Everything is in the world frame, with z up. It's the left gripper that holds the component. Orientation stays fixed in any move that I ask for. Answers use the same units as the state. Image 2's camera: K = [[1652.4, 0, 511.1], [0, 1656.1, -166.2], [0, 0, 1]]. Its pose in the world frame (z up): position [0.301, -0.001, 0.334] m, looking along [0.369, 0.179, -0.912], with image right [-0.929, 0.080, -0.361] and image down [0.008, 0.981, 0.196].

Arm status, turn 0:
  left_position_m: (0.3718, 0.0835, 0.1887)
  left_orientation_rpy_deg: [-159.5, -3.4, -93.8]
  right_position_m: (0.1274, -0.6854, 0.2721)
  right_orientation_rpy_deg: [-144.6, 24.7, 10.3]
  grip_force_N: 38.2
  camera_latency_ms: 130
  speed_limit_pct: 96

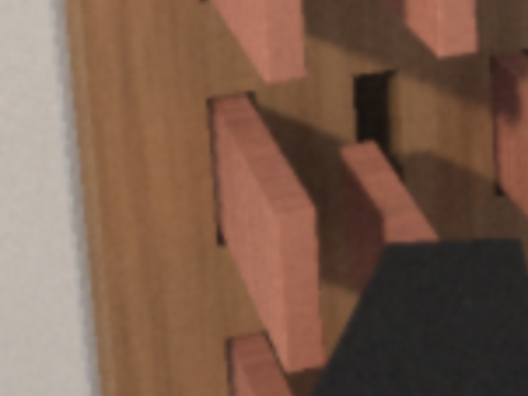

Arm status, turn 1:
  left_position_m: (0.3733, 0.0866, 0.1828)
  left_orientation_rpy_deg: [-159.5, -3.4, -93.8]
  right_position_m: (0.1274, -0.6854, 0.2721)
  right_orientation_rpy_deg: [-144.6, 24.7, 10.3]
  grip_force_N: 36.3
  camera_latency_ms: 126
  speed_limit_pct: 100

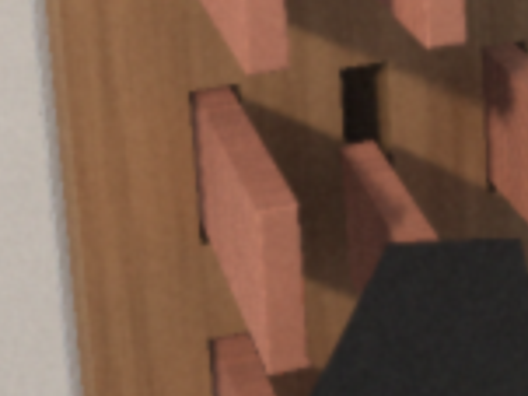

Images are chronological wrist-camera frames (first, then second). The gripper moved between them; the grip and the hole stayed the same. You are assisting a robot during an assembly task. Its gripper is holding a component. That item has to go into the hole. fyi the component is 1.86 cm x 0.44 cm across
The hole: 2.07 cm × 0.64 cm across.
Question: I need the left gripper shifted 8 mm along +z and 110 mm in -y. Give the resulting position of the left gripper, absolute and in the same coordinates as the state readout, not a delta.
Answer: (0.3733, -0.0234, 0.1908)
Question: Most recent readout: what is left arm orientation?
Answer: [-159.5, -3.4, -93.8]
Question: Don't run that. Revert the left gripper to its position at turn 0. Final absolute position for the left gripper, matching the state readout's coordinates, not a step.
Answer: (0.3718, 0.0835, 0.1887)
